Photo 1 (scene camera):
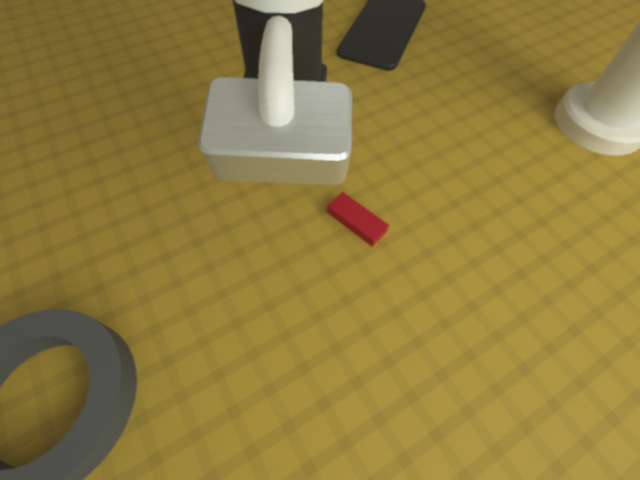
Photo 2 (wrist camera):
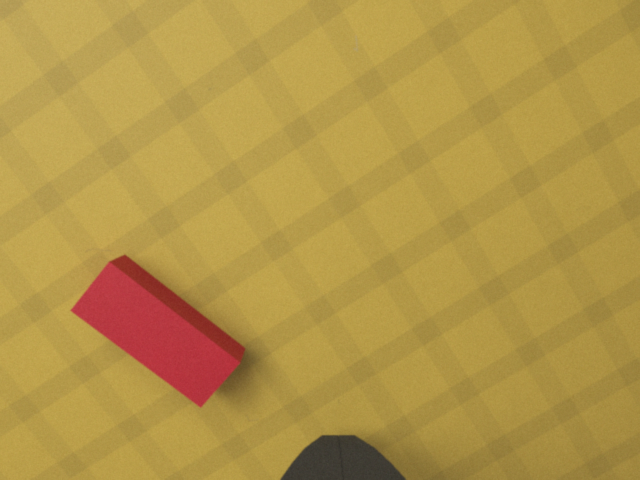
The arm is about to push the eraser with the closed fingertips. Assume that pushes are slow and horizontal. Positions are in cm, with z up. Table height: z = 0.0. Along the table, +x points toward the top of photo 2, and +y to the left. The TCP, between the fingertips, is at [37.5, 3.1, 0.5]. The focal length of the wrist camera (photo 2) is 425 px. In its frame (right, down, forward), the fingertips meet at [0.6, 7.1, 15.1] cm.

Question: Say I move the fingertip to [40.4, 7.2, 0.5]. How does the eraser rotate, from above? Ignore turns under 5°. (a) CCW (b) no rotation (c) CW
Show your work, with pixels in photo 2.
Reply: The push goes from [338, 439] to [216, 363].
In photo 2, it goes mostly left.
The center of mass is at [162, 330].
The push's line passes through the center of mass.
Pushing left, through the center of mass, slides it with almost no turn.
Answer: b
